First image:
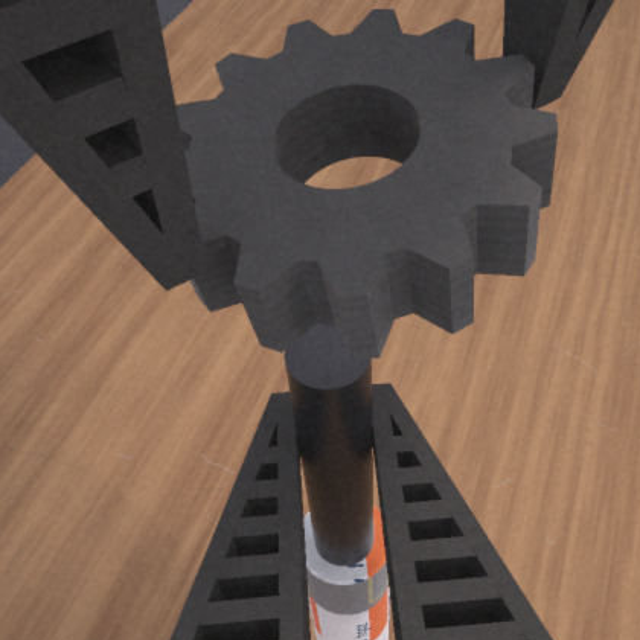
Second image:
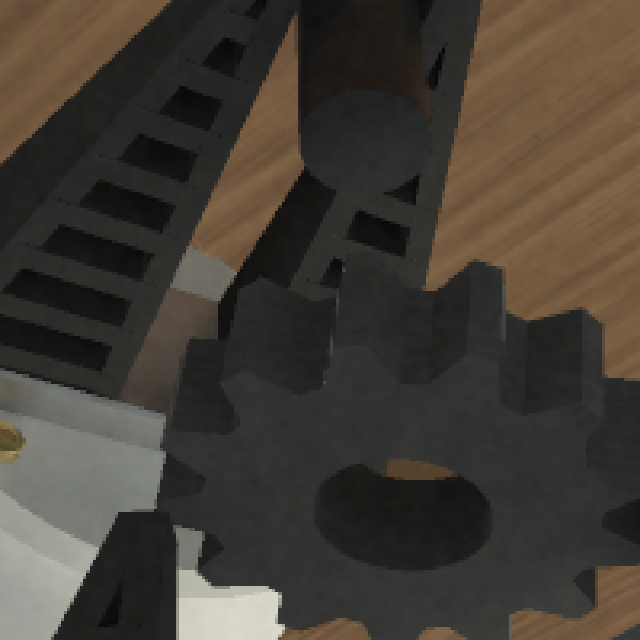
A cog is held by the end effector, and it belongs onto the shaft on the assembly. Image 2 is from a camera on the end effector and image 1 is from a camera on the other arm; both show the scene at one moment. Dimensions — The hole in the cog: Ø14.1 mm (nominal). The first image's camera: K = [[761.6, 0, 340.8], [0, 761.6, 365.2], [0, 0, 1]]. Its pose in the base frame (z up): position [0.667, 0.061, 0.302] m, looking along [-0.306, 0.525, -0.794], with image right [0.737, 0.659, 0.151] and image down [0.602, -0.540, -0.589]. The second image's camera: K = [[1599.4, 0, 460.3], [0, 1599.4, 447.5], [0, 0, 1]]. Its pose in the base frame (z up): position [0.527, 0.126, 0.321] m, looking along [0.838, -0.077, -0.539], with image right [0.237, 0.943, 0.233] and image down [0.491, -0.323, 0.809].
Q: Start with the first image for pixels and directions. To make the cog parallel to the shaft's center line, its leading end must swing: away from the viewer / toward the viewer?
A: toward
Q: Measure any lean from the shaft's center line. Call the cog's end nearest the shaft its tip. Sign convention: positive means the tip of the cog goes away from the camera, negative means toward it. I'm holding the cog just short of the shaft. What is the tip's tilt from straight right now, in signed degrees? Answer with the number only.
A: 4
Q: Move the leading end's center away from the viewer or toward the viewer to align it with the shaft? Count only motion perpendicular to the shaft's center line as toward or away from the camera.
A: away
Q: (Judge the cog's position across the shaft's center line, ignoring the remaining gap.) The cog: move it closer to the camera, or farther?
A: Farther
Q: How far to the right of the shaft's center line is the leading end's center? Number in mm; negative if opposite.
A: +4.7
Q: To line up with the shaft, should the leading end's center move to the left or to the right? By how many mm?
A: 4.7 mm left
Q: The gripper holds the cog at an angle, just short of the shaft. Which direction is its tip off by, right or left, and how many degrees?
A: Right, 7 degrees
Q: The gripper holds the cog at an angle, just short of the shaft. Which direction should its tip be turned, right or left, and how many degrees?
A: Left, 7 degrees
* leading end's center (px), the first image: [358, 204]
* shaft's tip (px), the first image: [328, 353]
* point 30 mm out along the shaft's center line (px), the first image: [312, 180]
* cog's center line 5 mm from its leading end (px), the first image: [352, 168]
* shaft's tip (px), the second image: [365, 143]
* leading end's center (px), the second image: [411, 425]
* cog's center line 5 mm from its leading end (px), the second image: [406, 473]
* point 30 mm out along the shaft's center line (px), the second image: [381, 391]
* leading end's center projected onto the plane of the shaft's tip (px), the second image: [393, 186]
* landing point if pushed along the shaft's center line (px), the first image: [363, 370]
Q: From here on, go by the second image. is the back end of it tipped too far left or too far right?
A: left
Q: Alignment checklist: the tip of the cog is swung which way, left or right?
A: right
